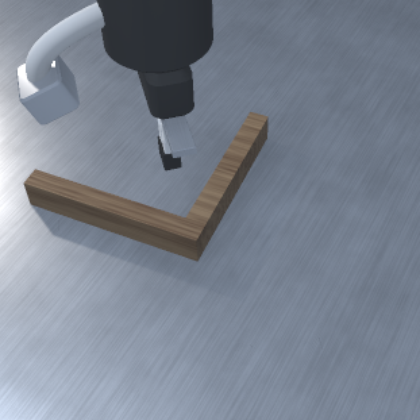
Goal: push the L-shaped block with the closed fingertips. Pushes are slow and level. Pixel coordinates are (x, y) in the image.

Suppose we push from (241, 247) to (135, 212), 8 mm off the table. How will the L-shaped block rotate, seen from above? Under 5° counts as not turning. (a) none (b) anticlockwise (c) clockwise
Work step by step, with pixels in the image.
In the image, it goes mostly left.
The center of mass is at (169, 195).
The push's line passes below the center of mass.
Pushing left, below the center of mass, turns it clockwise.
Answer: c
